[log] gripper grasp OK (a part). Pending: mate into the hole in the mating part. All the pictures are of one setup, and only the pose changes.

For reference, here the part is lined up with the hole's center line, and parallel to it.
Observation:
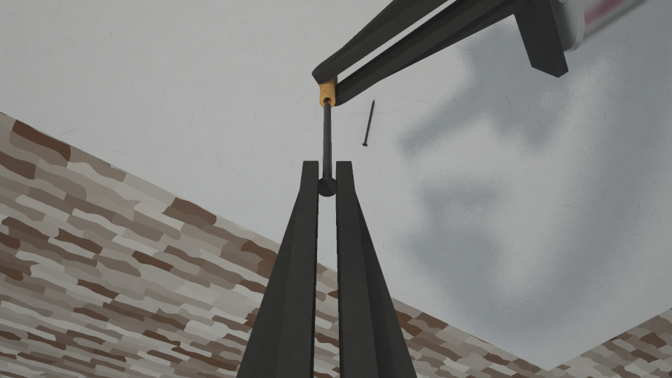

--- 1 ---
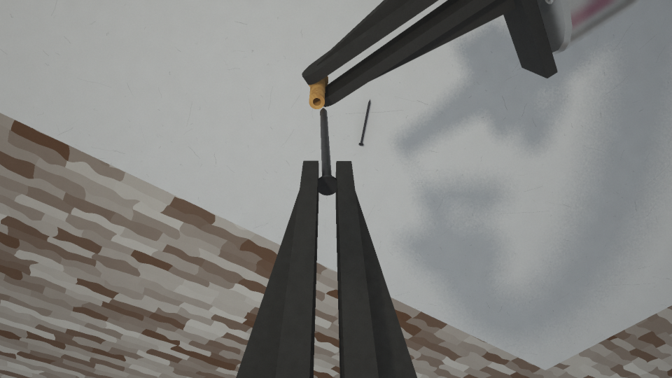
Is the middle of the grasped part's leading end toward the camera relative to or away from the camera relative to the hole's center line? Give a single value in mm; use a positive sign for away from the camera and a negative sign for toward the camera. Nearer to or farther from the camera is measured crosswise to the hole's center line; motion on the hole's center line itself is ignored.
1.7
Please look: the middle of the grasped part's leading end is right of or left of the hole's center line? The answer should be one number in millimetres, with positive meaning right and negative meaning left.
2.8
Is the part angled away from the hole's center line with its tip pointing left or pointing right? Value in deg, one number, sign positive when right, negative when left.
-1.5
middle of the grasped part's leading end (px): (323, 108)
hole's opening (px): (316, 101)

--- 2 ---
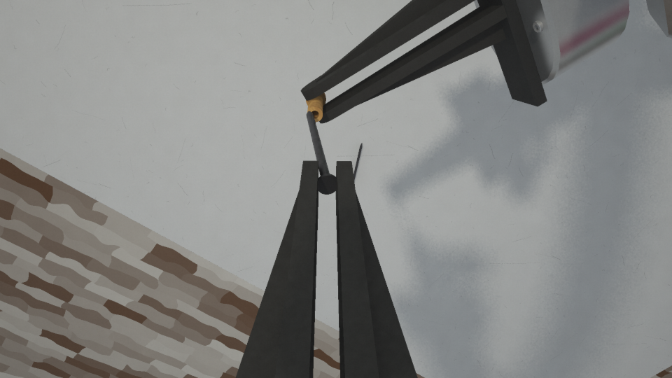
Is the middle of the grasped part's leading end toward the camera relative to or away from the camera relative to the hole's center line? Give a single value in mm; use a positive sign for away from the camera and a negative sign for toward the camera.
-1.4
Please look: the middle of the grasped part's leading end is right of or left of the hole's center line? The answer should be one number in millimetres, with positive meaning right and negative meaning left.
-2.7
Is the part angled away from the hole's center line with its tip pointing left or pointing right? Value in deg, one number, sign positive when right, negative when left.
-7.4
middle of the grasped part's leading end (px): (308, 111)
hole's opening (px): (314, 114)

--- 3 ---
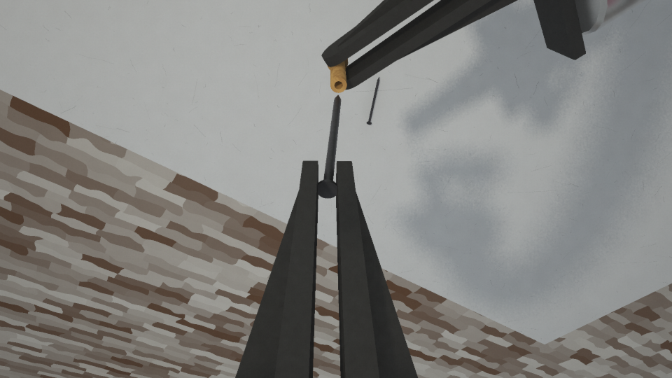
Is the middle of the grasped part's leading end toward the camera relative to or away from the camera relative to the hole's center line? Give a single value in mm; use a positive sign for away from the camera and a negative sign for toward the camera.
3.6
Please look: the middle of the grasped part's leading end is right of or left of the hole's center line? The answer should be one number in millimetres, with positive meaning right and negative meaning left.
-0.4
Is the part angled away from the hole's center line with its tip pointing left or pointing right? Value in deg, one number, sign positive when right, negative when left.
4.2
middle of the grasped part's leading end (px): (338, 95)
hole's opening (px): (338, 85)

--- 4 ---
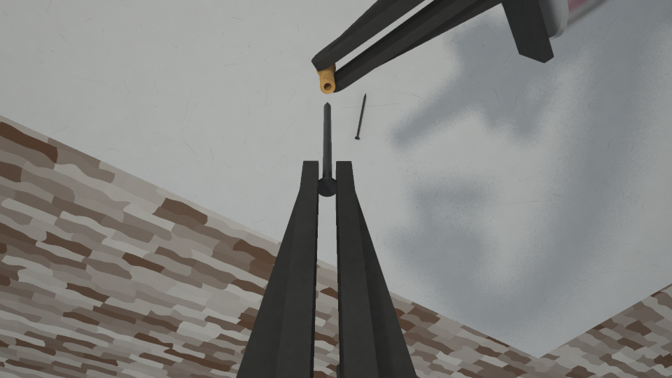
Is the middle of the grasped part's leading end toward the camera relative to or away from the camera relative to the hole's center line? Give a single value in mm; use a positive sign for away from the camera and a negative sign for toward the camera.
2.1
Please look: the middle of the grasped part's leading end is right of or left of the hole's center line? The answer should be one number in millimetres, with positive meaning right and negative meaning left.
-0.6
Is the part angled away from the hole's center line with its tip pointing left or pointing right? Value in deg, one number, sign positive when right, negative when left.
1.9
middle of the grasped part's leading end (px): (327, 102)
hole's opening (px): (327, 86)

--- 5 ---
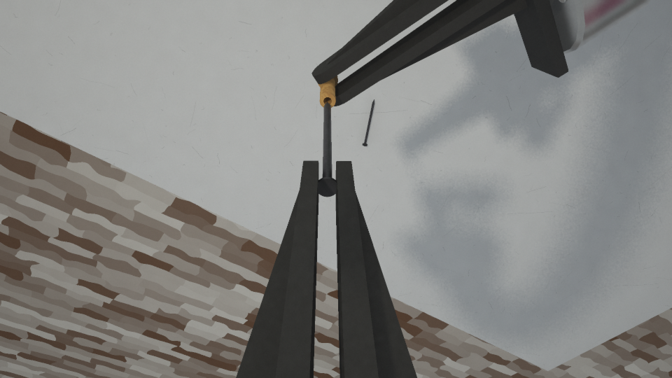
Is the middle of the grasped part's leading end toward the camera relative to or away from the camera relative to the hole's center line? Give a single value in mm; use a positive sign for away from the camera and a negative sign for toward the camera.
0.0
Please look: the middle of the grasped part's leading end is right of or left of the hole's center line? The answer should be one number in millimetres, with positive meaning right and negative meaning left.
-0.1
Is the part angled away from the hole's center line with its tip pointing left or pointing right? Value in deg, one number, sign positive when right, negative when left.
0.0
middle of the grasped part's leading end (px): (327, 102)
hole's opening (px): (327, 101)

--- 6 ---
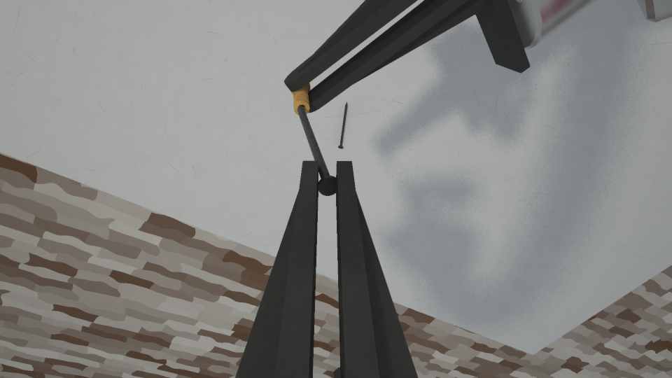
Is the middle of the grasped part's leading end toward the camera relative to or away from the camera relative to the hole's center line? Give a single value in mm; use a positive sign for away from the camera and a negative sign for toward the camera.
-2.4
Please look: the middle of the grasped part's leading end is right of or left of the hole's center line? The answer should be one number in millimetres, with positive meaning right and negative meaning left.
-1.0
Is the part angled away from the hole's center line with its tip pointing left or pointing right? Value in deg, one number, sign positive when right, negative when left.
-6.8
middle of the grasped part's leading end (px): (299, 105)
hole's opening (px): (301, 108)
